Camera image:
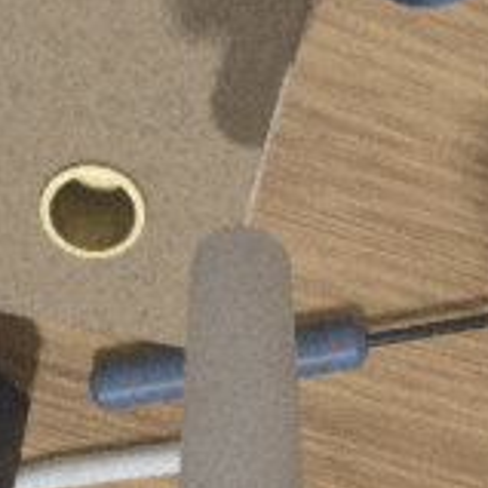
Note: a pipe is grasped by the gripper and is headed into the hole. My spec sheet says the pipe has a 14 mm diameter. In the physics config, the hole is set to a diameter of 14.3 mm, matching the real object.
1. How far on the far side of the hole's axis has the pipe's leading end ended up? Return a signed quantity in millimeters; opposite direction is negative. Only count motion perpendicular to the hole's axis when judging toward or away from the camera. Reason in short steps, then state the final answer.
Tip at (240, 269), hole at (92, 213)
Gap along the axis ≈ 33.3 mm
Pushed straight in, it lands at (239, 159)
Its miss has a component of 67.8 px to the near side
Scale that way ≈ 5.55 px/mm
Offset = 67.8 / 5.55 = 12.2 mm
So: -12.2
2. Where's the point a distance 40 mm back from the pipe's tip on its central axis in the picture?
(241, 451)
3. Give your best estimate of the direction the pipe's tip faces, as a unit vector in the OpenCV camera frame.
[0.00, -0.59, 0.81]
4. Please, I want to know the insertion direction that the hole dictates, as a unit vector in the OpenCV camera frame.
[0.00, -0.59, 0.81]
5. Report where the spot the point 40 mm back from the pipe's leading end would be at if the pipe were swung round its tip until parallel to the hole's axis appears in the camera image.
(242, 451)
